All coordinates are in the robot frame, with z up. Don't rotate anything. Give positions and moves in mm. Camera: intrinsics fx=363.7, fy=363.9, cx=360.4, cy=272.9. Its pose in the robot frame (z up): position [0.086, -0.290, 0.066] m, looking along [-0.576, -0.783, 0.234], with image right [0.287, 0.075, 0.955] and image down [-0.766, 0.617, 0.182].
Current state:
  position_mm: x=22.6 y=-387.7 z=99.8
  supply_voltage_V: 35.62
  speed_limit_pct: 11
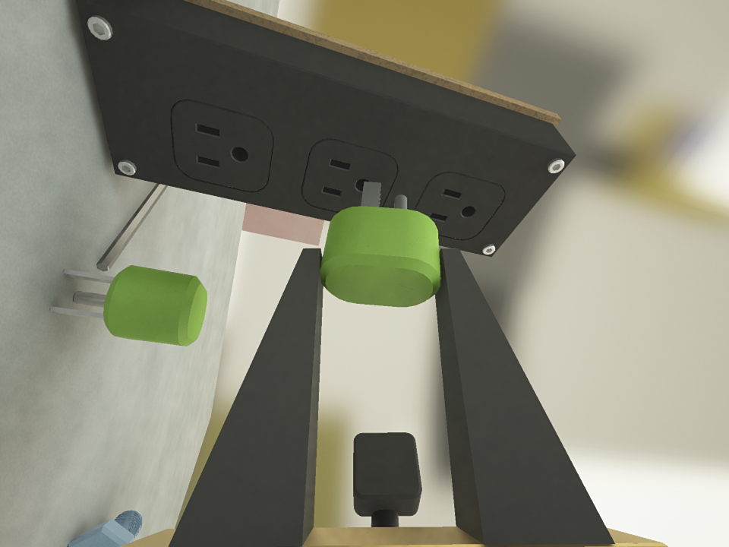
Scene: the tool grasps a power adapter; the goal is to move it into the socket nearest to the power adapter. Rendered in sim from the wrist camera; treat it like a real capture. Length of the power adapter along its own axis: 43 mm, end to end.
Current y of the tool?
-387.7

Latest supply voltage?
35.62 V

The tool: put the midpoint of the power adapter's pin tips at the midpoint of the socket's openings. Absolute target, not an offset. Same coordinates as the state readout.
x=21.7 y=-395.7 z=85.8
